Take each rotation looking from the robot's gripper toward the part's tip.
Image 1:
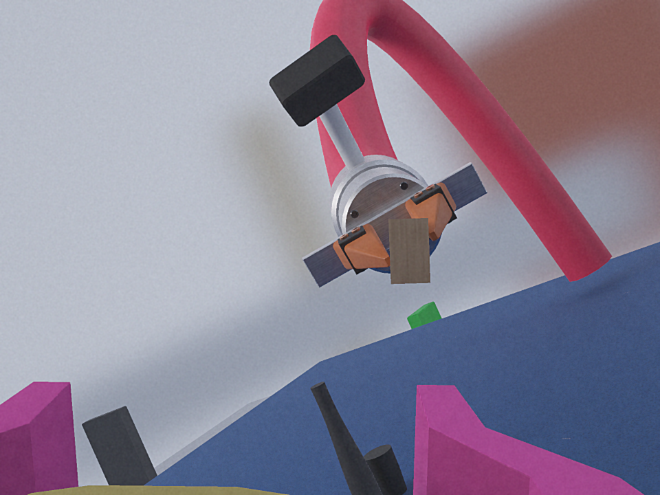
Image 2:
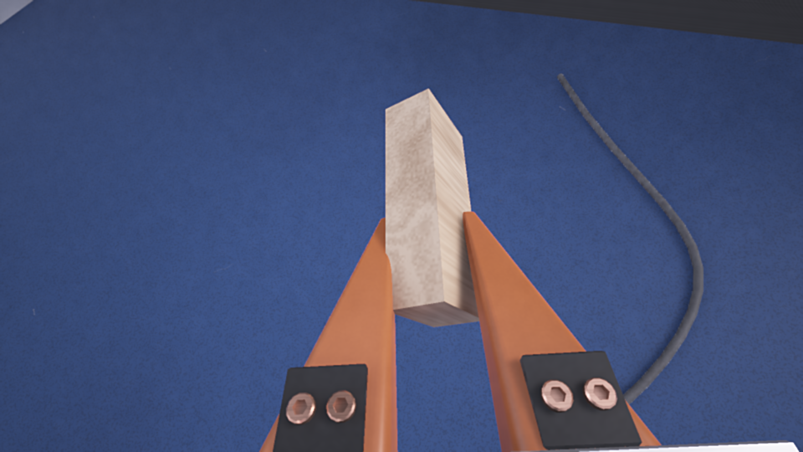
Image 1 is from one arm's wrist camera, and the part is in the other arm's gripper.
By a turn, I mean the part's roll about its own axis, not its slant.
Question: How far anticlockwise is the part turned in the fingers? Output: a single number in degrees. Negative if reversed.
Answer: 27.4

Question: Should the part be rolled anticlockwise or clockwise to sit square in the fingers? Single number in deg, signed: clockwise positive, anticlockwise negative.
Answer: 27.4
